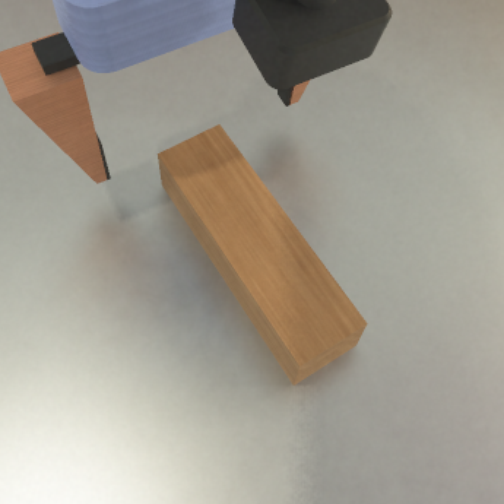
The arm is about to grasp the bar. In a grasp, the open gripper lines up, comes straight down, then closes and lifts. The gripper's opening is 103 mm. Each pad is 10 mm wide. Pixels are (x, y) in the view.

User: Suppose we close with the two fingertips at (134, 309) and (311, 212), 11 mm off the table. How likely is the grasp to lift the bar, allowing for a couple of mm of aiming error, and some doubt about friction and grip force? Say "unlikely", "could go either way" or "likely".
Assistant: likely
